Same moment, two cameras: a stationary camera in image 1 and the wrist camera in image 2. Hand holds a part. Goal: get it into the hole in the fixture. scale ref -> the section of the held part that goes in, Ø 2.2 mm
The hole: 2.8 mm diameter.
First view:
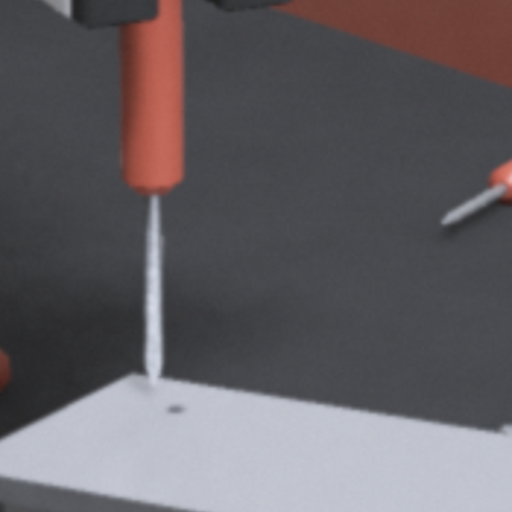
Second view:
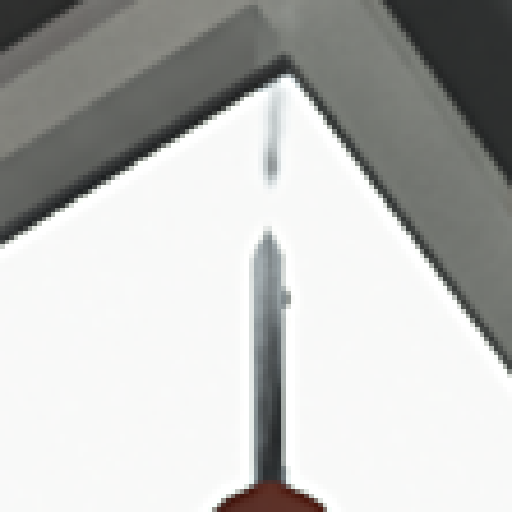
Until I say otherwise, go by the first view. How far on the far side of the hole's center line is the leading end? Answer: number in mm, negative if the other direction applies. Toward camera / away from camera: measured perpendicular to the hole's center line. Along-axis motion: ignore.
6
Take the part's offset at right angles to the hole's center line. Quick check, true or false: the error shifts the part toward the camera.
False
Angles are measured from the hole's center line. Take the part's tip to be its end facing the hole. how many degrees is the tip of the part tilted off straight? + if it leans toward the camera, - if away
-6.3°
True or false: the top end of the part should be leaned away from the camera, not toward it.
True
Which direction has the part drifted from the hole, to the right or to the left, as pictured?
It has drifted to the left.
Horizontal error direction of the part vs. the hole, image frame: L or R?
L
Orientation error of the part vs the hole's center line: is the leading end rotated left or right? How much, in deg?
Left, 1.8°
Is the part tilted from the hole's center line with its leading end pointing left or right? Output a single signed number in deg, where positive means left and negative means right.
1.8
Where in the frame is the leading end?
(153, 386)
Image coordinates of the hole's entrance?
(175, 409)
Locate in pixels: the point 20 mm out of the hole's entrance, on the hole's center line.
(169, 254)
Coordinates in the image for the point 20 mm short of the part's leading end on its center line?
(152, 237)
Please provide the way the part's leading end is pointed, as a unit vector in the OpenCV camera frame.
[-0.06, 0.91, 0.41]
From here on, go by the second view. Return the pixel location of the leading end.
(268, 225)
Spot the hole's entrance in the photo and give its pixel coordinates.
(271, 298)
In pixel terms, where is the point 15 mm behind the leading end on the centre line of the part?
(269, 379)
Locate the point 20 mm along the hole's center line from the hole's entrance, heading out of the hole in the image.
(277, 478)
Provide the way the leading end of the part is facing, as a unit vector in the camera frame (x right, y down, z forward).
[0.00, -0.67, 0.74]
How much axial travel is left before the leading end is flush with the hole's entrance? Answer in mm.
1 mm
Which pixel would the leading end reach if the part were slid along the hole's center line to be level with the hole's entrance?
(267, 214)
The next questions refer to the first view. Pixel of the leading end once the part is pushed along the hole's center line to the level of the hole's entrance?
(154, 396)
